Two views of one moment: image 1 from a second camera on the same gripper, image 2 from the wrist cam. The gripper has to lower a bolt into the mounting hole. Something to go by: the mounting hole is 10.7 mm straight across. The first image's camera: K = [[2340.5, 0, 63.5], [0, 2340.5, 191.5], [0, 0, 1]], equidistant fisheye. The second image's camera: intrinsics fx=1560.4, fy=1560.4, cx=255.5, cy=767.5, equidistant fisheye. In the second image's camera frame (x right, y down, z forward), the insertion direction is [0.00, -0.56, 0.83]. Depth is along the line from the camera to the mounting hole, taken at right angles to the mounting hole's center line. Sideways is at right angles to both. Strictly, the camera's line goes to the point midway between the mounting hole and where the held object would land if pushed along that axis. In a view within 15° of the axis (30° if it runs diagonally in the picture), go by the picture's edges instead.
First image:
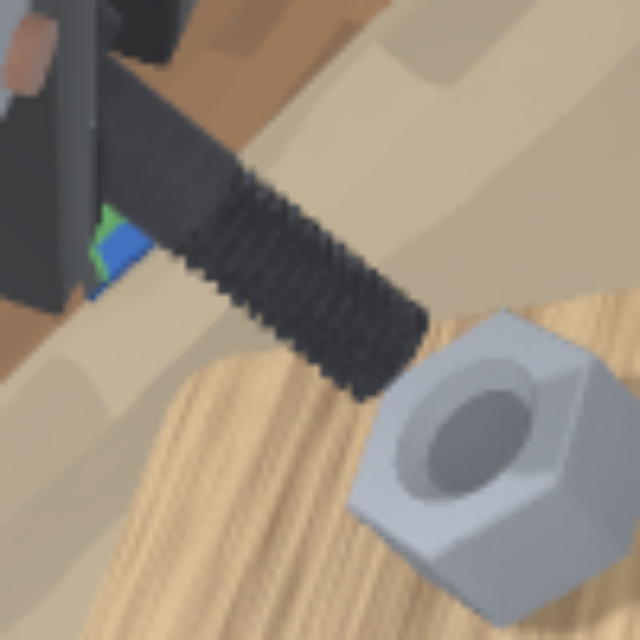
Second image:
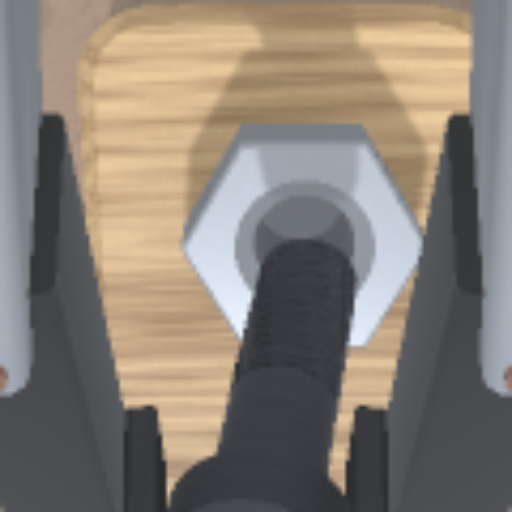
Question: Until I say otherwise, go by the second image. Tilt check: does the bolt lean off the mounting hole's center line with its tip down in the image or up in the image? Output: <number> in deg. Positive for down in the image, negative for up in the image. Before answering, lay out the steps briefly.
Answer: Tip at (308, 277)
30 mm back along its center line: (269, 477)
If it were straight, that would be at (319, 378)
The difference has a component of 107.7 px down in the image
At about 11.22 px/mm, that's 107.7 / 11.22 = 9.6 mm
Its tail end leans asin(9.6 / 30) = 19° that way, so its tip points up in the image
Answer: -19

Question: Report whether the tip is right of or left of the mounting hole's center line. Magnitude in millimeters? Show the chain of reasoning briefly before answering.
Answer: Tip at (308, 277), mounting hole at (305, 248)
Gap along the axis ≈ 11.1 mm
Pushed straight in, it lands at (304, 248)
Its miss has a component of 0.0 px left
Scale that way ≈ 9.56 px/mm
Offset = 0.0 / 9.56 = 0.0 mm
Answer: 0.0 mm

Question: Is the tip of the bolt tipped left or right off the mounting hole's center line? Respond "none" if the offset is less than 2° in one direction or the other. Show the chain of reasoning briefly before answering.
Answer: Tip at (308, 277)
30 mm back along its center line: (269, 477)
If it were straight, that would be at (319, 378)
The difference has a component of 48.5 px left
At about 12.14 px/mm, that's 48.5 / 12.14 = 4.0 mm
Its tail end leans asin(4.0 / 30) = 8° that way, so its tip points right
Answer: right
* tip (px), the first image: (392, 357)
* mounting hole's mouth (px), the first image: (465, 429)
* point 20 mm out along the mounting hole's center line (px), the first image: (330, 296)
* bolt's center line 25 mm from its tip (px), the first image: (161, 172)
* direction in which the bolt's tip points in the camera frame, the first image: [0.78, 0.61, 0.16]
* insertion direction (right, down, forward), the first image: [0.64, 0.59, 0.48]
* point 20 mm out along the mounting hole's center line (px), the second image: (311, 302)
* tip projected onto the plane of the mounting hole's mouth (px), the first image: (465, 429)

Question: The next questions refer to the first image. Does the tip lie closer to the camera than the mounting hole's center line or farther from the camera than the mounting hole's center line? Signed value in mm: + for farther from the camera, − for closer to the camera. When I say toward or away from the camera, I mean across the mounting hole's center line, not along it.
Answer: 0.0
